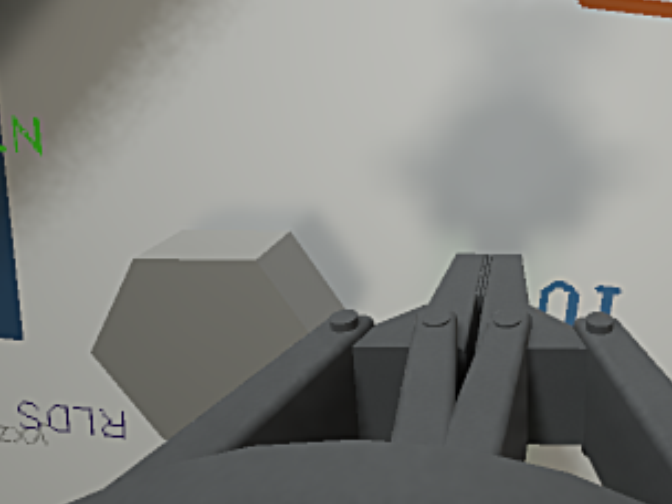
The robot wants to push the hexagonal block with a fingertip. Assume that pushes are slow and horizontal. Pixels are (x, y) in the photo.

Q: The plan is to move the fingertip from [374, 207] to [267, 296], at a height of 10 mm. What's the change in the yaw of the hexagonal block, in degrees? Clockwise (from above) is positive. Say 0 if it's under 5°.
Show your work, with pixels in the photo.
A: In the photo, it goes mostly left.
The center of mass is at [228, 333]. Projected to the push's height, it's at [225, 336].
The push's line passes through the center of mass.
Pushing left, through the center of mass, slides it with almost no turn.
Answer: 0
